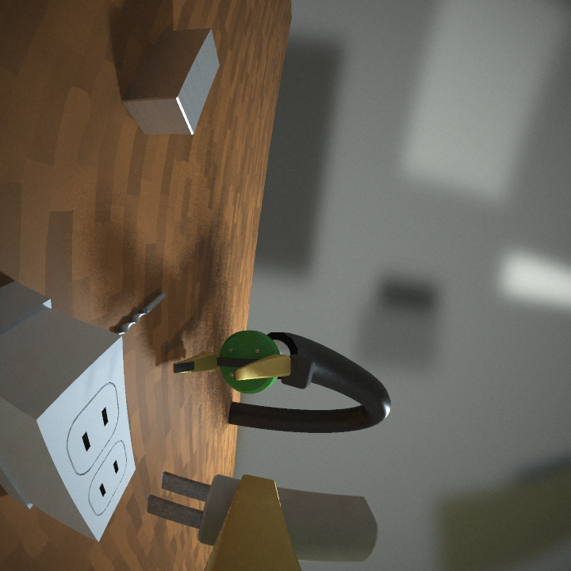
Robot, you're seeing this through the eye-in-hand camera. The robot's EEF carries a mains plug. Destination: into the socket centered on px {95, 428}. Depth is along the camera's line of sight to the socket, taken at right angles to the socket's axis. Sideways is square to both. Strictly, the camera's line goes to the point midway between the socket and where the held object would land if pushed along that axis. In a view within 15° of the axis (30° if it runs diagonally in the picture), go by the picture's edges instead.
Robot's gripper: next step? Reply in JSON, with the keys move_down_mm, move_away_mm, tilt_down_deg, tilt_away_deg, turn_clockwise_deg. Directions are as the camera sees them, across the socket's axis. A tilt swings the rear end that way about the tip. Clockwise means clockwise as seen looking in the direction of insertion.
{"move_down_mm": -11.5, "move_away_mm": 2.2, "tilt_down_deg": 0, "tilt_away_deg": 0, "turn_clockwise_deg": -21}
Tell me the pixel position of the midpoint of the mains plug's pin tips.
(154, 490)
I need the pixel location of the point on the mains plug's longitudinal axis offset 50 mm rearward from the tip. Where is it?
(324, 526)
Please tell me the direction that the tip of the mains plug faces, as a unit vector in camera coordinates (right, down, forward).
[-0.97, -0.23, -0.02]
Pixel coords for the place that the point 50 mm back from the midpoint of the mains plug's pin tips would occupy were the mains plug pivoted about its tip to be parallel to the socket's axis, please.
(324, 526)
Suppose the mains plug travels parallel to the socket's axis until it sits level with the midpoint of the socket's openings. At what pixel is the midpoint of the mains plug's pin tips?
(81, 459)
